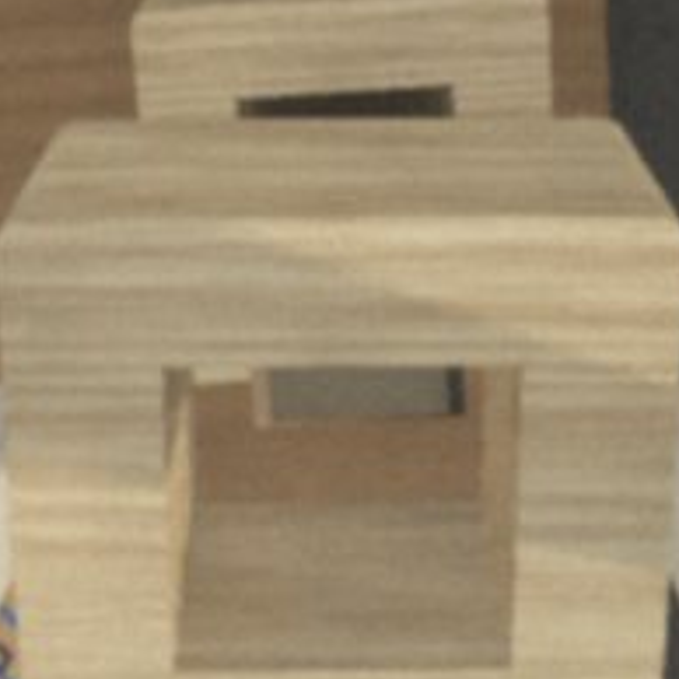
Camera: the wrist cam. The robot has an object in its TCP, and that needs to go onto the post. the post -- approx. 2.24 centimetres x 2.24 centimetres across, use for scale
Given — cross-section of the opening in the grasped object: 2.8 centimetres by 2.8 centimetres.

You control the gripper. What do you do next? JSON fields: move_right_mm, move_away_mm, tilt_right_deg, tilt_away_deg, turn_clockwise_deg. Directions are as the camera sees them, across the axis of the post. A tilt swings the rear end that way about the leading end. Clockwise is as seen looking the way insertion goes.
{"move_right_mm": 1.4, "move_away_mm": 0.3, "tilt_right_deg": -1, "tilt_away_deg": 0, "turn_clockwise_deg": -4}
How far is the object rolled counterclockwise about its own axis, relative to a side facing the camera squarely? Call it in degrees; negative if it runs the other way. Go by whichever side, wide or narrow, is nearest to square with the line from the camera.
-1
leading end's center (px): [339, 376]
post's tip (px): [353, 337]
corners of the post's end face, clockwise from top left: [256, 260], [439, 248], [448, 412], [270, 423]
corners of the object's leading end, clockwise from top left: [51, 119], [626, 116], [600, 608], [77, 613]
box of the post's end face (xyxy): [256, 248, 448, 423]
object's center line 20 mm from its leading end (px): [342, 521]
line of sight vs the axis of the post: 31°
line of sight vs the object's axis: 33°
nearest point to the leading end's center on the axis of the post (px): [354, 378]
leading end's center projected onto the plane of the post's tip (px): [339, 335]
